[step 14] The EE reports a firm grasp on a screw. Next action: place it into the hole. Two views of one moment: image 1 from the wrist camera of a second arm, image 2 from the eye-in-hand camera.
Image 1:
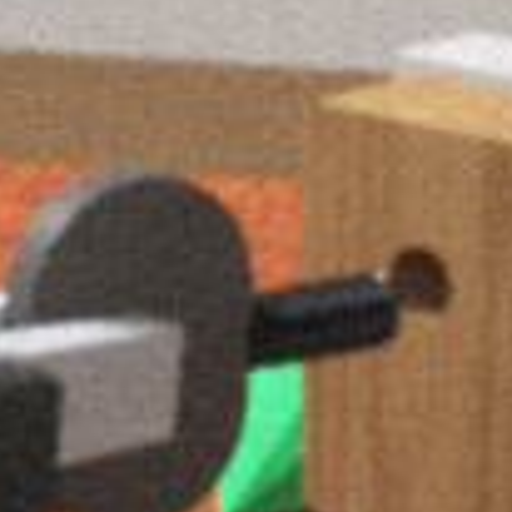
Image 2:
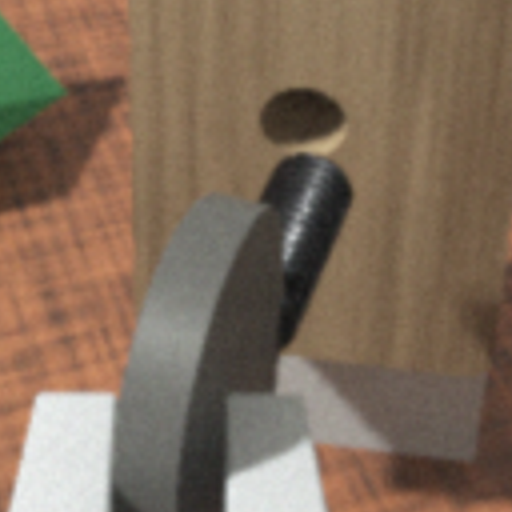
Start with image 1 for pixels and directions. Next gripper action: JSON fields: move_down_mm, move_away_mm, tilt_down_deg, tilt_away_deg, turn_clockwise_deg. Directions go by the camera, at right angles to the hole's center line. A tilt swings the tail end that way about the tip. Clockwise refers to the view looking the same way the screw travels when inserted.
{"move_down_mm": -1.1, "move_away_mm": 1.7, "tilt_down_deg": 8, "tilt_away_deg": -9, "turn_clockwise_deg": 0}
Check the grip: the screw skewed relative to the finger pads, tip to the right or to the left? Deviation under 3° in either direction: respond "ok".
right
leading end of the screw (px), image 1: (378, 308)
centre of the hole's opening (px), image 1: (420, 283)
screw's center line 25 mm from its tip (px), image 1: (219, 338)
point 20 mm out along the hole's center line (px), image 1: (321, 321)
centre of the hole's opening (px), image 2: (303, 122)
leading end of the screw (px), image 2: (312, 186)
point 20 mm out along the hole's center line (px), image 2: (287, 237)
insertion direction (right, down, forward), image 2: [0.15, -0.49, 0.86]
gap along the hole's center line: 11.1 mm
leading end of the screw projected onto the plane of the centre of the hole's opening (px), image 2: (320, 125)
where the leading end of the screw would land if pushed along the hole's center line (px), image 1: (432, 287)
